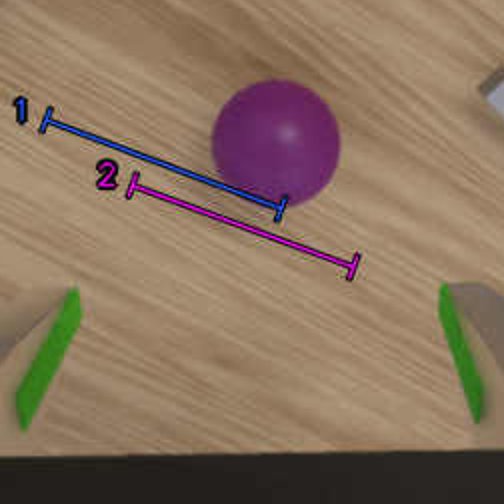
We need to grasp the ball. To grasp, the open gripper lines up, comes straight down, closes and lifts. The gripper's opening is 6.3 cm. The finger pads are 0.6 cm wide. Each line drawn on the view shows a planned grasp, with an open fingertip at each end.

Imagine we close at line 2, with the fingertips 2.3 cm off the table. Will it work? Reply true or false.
false
